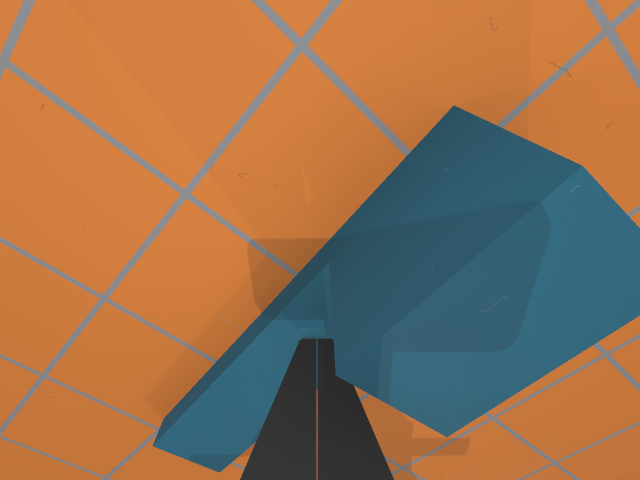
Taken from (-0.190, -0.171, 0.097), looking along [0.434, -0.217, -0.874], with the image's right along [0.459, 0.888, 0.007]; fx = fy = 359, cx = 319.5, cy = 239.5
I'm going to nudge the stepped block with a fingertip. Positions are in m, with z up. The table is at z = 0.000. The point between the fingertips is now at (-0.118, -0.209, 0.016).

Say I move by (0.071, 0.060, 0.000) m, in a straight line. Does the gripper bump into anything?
No.

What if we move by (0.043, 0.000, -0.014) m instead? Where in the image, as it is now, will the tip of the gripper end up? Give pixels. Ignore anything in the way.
(367, 387)

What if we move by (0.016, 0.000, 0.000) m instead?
(339, 374)
